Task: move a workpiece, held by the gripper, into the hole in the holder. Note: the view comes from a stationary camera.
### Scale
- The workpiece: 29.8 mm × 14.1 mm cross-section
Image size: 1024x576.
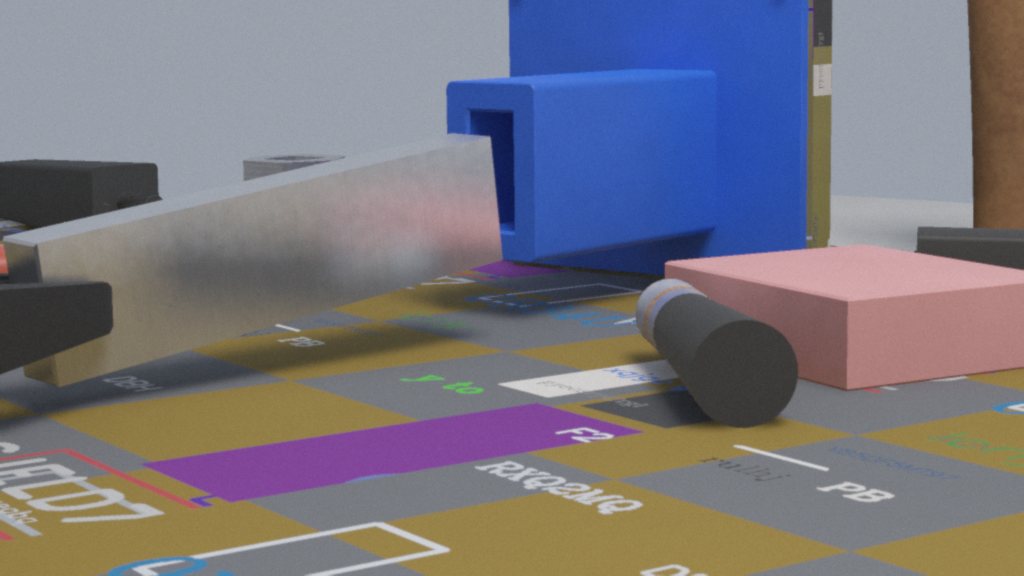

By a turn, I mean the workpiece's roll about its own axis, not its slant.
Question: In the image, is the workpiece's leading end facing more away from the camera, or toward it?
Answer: away
